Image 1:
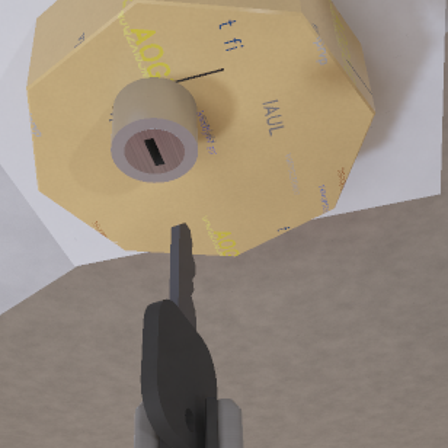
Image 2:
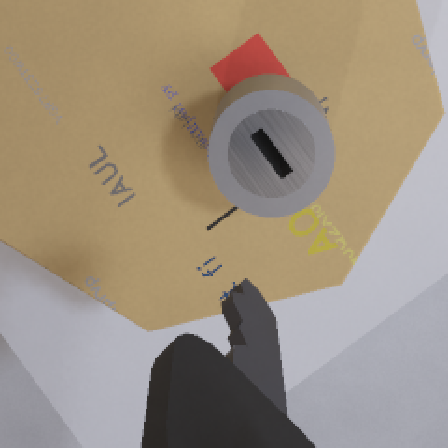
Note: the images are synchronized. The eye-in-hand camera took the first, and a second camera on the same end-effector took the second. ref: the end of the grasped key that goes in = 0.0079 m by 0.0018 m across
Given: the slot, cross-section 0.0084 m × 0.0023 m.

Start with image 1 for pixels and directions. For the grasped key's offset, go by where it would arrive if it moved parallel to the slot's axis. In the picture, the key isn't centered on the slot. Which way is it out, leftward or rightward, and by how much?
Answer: Rightward, 6 mm

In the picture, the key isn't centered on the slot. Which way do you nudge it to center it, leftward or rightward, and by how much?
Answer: Leftward, 6 mm

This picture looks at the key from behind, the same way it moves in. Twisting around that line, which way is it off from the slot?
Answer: Counterclockwise.

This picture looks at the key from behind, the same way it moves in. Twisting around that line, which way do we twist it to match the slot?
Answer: Clockwise.

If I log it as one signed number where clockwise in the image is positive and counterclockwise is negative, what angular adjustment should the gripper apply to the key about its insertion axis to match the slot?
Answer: 8°

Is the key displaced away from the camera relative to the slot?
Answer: No

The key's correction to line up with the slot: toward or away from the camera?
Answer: Away

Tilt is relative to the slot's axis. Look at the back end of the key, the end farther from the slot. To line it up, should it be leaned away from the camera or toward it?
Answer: Away

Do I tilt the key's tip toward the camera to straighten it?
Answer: Yes.

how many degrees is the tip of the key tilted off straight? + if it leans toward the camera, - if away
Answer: -4°
